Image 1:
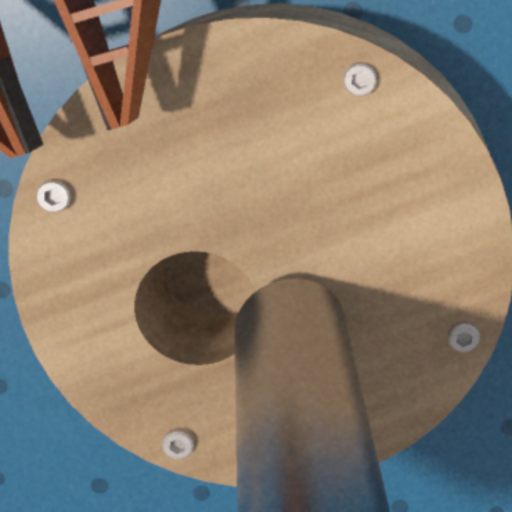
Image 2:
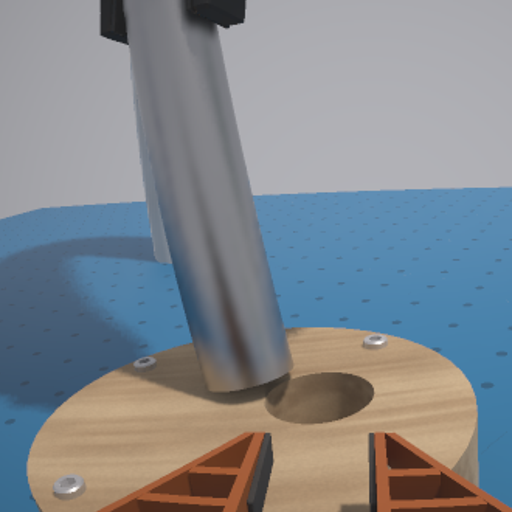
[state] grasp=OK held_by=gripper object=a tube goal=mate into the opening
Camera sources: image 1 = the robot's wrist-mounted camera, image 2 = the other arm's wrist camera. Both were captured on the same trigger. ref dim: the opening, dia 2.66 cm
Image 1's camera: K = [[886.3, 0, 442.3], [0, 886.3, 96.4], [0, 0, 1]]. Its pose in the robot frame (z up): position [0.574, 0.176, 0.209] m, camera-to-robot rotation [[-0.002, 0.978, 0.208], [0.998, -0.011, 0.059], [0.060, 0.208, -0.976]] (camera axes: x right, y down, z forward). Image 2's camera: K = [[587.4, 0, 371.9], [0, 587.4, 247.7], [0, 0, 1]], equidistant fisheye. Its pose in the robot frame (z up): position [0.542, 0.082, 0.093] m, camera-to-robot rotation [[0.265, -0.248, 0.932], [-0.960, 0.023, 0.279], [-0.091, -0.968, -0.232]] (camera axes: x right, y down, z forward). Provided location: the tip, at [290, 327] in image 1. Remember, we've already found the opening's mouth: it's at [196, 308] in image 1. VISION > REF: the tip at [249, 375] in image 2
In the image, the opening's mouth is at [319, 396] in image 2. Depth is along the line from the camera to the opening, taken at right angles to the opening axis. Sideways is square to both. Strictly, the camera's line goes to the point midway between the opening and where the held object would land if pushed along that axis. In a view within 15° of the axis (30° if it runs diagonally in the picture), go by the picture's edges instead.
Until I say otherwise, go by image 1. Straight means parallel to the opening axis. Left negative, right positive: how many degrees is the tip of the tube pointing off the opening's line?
-11°
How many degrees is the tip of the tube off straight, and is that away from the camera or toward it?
3°, toward the camera
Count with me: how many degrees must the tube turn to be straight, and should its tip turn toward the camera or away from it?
3 degrees, away from the camera.
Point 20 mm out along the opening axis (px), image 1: [175, 354]
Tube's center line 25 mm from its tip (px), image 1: [299, 399]
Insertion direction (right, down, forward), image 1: [-0.06, -0.21, 0.98]
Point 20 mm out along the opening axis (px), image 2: [308, 319]
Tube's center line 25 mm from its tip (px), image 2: [224, 281]
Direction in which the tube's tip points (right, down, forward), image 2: [0.22, 0.97, 0.08]
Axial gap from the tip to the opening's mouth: 2.5 mm
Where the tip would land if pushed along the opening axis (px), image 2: [251, 384]
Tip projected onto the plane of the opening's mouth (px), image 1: [291, 321]
